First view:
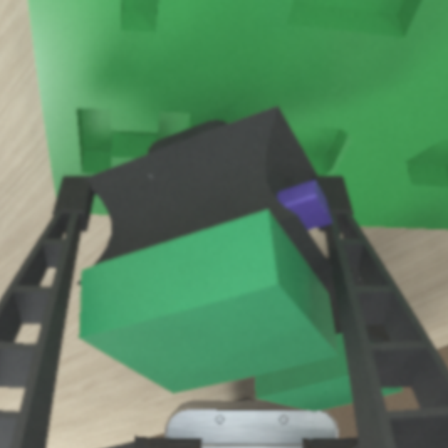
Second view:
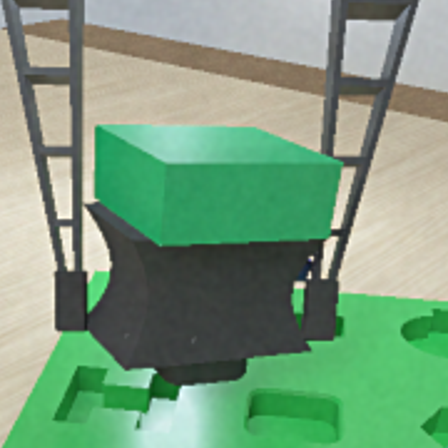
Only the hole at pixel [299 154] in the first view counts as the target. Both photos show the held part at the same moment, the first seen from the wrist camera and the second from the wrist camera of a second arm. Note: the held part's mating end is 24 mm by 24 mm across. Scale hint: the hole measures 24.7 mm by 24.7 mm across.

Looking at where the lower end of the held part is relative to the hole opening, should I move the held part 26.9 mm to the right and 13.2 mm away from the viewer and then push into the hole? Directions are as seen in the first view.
Not yet. Swing the held part's rear end 3° to the left and 5° away from the viewer, pivoting on its tip. Turn it 32° clockwise, as seen from its rear end. Then make that move, and push it straight in.
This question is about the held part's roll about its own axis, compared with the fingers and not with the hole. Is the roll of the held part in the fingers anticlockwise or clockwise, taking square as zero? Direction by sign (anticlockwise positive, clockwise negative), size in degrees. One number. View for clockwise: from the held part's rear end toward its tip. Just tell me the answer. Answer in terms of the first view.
26
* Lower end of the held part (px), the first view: (202, 155)
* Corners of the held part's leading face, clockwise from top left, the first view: (144, 145), (222, 115), (257, 164), (184, 190)
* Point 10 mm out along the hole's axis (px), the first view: (302, 183)
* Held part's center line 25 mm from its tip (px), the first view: (208, 233)
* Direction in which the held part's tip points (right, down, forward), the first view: [-0.06, -0.81, 0.58]
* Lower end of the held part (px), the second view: (192, 366)
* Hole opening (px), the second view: (294, 414)
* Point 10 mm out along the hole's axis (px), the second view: (299, 381)
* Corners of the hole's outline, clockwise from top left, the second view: (251, 387), (339, 396), (340, 443), (245, 434)
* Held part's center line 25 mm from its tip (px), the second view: (201, 274)
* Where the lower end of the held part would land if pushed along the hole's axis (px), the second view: (191, 390)
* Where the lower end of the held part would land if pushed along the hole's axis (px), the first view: (202, 132)
